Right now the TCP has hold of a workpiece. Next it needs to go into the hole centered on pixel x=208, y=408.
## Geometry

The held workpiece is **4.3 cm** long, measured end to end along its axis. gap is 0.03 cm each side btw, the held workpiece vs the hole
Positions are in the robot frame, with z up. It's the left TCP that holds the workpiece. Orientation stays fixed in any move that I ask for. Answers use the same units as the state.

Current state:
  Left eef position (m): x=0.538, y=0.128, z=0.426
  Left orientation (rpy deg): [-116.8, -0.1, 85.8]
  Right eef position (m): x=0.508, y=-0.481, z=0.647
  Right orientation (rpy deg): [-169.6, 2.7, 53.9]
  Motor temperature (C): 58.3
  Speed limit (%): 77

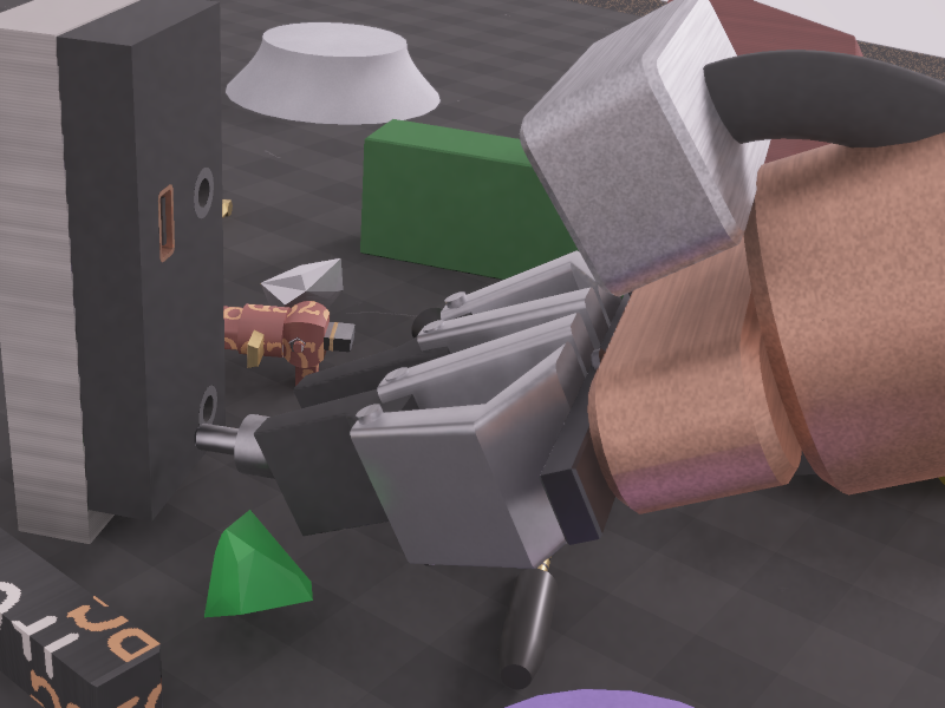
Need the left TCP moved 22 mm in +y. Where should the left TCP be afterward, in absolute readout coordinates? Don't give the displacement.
x=0.538, y=0.150, z=0.426

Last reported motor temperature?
58.3 C
